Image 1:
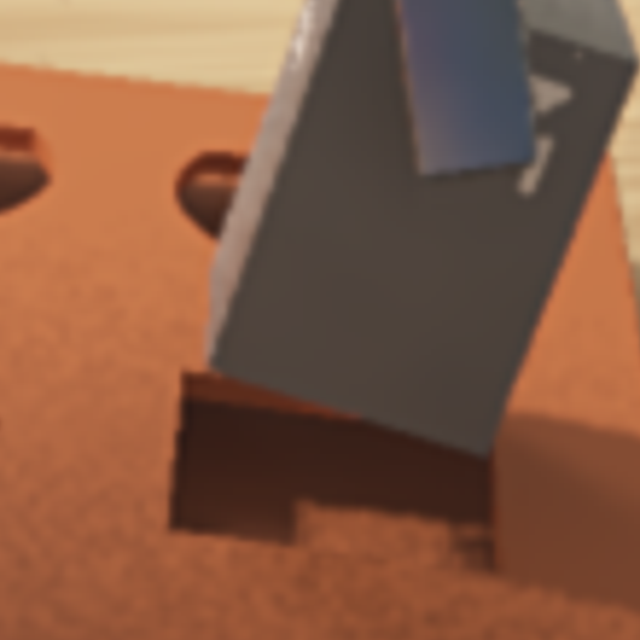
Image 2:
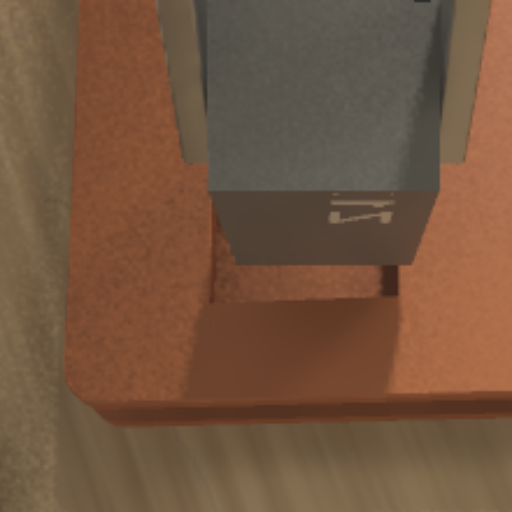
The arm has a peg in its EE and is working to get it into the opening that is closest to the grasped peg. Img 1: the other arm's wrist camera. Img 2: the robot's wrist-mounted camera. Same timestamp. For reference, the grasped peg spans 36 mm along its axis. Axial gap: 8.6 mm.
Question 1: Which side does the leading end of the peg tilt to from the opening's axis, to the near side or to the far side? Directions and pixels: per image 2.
far side
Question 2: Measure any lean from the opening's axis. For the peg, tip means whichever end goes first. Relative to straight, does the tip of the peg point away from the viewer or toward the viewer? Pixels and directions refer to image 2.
away
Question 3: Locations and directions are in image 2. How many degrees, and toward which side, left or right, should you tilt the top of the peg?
3.7 degrees, left
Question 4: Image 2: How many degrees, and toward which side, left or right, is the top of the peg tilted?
3.7 degrees, right
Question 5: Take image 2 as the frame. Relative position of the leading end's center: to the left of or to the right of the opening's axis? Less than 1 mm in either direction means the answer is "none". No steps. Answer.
right
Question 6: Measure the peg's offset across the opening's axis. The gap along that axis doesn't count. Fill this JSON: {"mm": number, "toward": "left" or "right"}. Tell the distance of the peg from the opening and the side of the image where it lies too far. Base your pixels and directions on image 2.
{"mm": 4.0, "toward": "right"}
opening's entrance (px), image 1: (335, 467)
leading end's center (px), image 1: (343, 358)
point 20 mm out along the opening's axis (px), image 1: (368, 262)
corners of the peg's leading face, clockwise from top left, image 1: (210, 267), (471, 349), (487, 457), (205, 369)
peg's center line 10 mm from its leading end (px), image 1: (382, 255)
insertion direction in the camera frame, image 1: [-0.09, 0.88, 0.47]
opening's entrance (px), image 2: (304, 209)
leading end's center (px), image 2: (324, 176)
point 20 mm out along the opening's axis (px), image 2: (283, 137)
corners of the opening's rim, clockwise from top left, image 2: (214, 126), (399, 115), (399, 296), (209, 303)
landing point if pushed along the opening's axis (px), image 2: (331, 204)
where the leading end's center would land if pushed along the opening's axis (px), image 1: (330, 443)
